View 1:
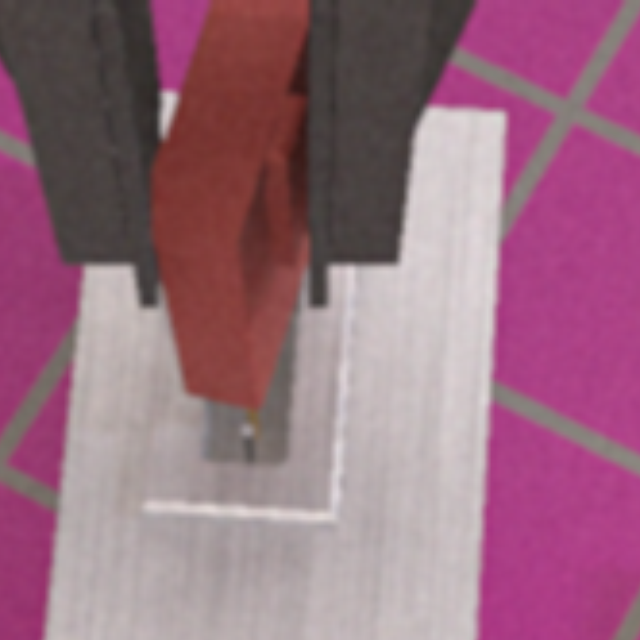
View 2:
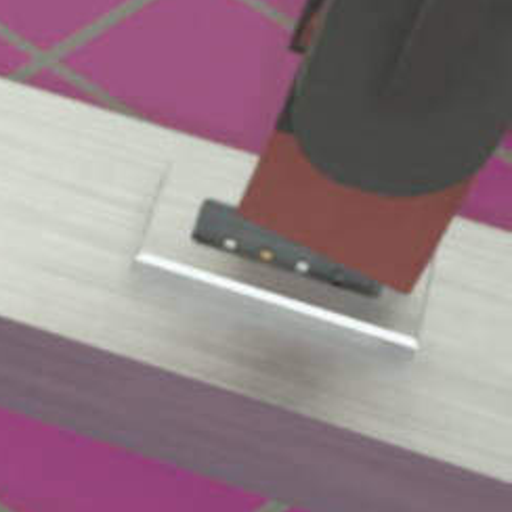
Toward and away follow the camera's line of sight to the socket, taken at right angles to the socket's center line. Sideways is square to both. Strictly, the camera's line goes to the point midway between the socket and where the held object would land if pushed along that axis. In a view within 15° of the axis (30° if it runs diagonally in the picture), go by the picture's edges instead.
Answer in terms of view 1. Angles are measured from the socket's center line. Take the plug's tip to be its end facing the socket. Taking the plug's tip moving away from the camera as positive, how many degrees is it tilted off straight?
-2°
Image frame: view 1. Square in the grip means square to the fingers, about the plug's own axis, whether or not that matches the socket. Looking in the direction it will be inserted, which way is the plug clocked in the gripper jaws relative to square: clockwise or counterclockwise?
Clockwise
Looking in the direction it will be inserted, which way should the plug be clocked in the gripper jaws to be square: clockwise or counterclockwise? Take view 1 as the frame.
Counterclockwise
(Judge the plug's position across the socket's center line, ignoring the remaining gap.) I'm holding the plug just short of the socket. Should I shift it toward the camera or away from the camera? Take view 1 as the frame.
I should shift it toward the camera.
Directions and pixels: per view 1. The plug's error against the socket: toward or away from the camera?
Away
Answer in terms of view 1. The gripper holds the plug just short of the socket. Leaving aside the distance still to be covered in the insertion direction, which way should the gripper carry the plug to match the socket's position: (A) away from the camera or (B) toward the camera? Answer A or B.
B
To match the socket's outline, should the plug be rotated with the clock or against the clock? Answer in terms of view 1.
against
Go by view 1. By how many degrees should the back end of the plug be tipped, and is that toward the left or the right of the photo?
2°, toward the right.
